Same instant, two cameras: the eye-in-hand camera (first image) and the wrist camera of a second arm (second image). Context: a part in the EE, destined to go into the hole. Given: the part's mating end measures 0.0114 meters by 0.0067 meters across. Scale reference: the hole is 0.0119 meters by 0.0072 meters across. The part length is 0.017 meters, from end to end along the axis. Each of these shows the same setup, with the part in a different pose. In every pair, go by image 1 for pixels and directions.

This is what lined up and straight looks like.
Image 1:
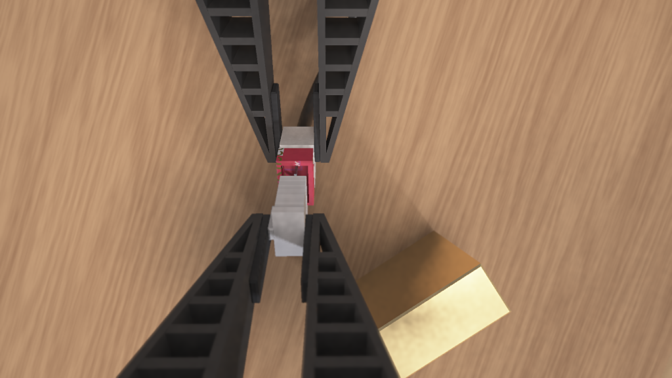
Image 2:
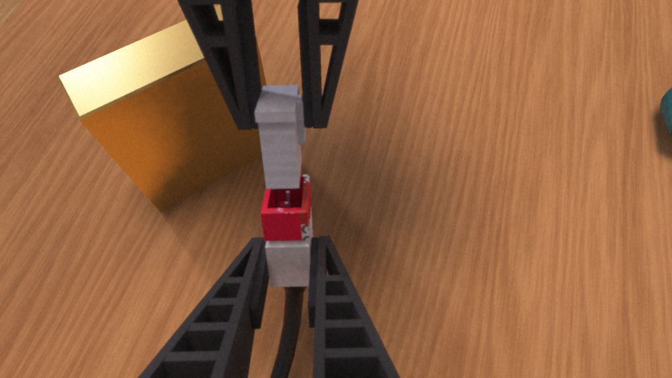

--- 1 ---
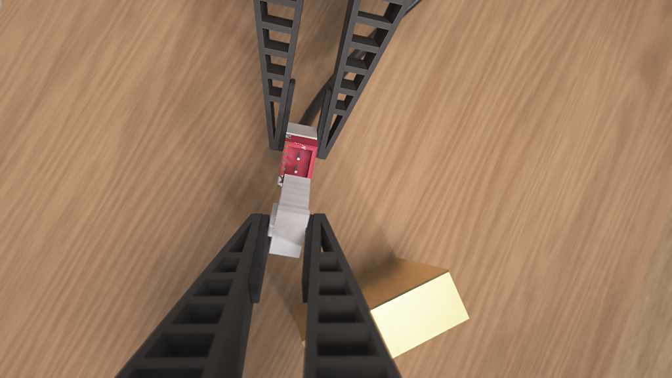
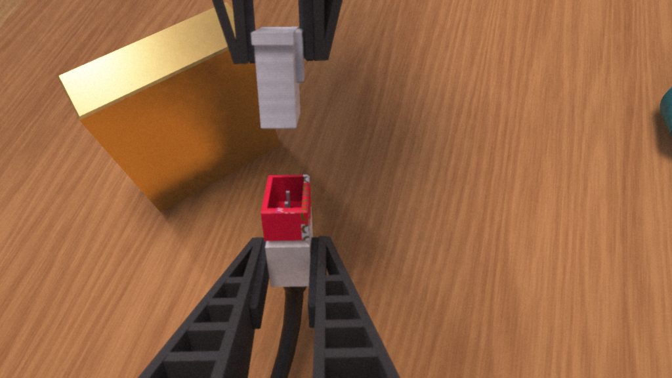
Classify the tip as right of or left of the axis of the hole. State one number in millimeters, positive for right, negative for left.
-0.3
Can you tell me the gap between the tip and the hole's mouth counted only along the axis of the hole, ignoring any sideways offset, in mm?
16.2

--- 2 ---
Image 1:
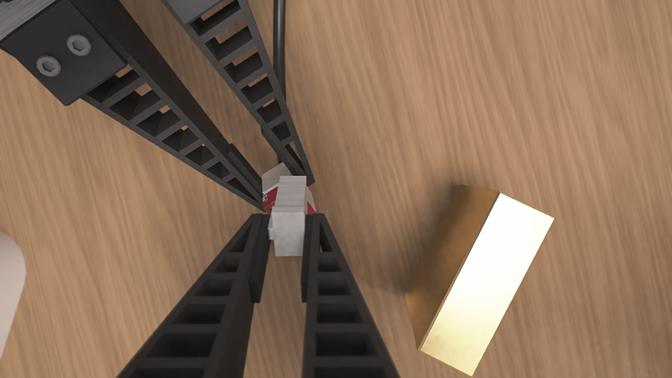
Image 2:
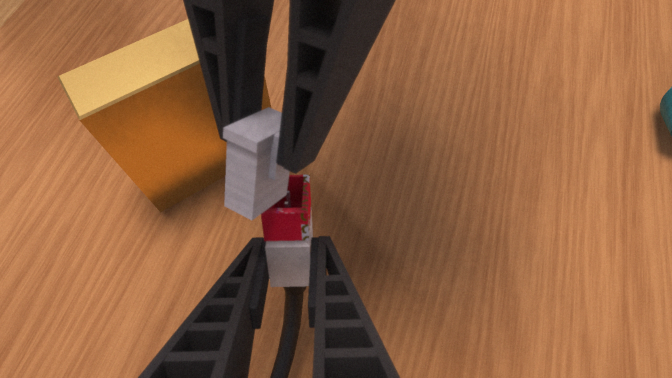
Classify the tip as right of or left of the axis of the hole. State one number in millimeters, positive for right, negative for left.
+1.6
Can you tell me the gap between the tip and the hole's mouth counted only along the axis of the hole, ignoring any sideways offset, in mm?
3.0
